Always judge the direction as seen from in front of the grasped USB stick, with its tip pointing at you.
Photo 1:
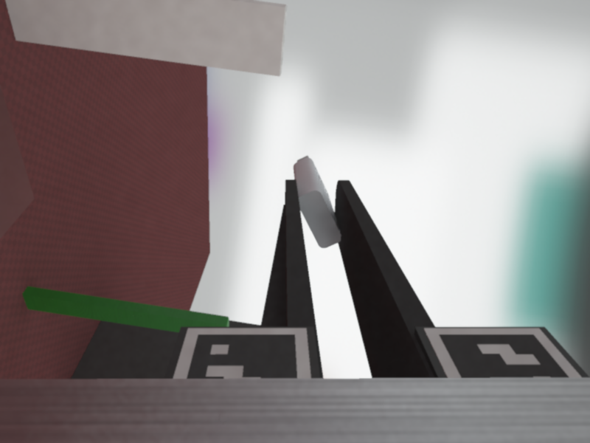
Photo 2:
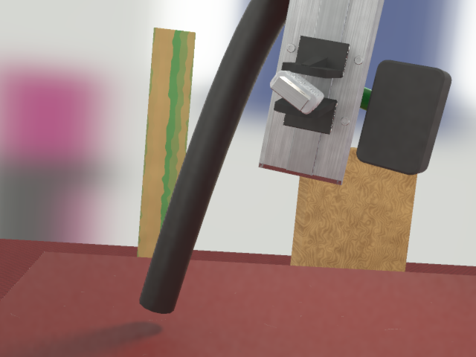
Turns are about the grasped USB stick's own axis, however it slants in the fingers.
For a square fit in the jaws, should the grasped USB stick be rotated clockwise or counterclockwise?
Counterclockwise
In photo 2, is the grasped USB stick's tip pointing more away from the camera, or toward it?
Toward
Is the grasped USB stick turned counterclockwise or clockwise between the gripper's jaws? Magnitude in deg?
Clockwise, 26°
